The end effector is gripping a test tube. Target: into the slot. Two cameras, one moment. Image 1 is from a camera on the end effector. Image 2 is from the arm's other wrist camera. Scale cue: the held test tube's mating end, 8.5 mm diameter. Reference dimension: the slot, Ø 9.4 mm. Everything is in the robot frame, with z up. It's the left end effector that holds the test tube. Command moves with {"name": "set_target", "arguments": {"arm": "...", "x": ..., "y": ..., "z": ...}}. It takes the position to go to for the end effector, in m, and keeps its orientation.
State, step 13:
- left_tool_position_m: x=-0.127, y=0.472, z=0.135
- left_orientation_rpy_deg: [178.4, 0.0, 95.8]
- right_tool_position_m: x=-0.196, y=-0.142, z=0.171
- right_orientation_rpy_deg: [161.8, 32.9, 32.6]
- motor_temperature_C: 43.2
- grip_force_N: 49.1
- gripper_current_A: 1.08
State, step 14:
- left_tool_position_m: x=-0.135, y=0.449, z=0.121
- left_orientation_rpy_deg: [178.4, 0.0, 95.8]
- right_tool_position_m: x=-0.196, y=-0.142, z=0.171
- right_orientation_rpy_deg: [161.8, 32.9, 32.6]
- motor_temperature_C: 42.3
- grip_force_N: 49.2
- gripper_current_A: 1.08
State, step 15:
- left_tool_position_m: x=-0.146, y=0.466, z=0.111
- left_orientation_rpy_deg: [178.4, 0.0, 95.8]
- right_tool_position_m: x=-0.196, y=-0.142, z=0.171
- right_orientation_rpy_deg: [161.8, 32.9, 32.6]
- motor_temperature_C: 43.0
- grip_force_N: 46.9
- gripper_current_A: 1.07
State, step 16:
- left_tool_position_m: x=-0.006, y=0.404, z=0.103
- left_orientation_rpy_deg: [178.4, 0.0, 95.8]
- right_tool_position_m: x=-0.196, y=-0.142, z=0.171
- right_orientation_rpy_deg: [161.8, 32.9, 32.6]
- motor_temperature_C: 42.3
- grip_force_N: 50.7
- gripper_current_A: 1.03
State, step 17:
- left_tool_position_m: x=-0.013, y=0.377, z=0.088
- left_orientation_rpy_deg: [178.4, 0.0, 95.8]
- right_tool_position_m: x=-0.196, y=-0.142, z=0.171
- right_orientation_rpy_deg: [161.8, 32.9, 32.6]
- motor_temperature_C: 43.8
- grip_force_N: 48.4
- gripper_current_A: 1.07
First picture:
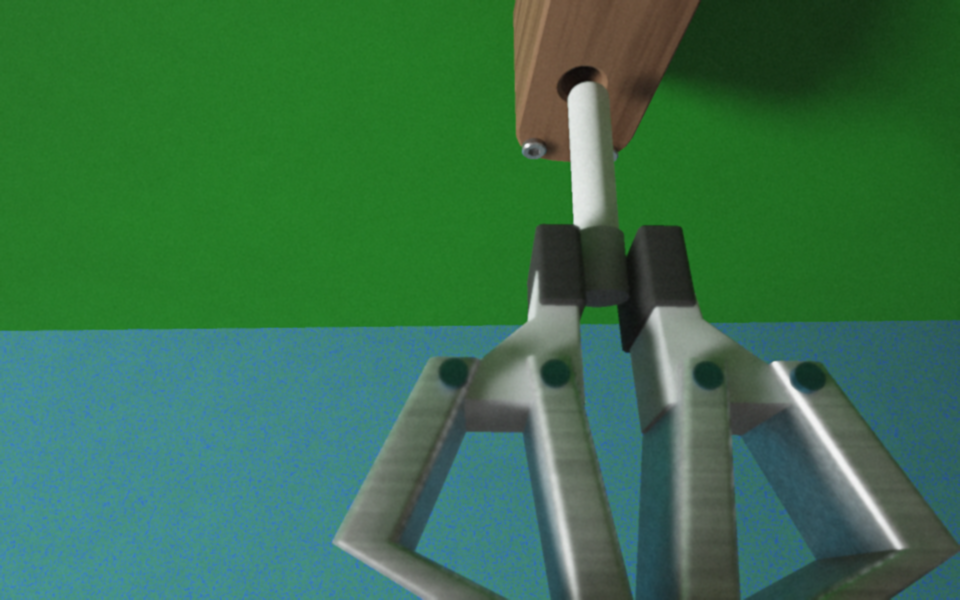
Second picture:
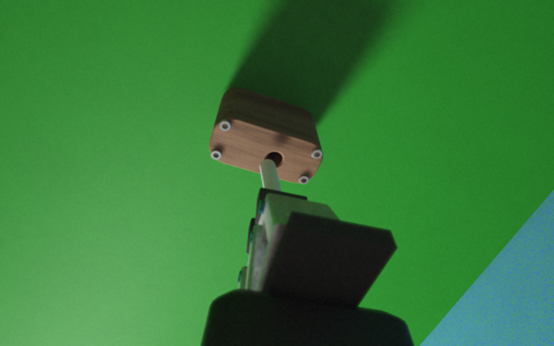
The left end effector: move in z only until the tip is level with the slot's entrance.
{"name": "set_target", "arguments": {"arm": "left", "x": -0.013, "y": 0.377, "z": 0.081}}
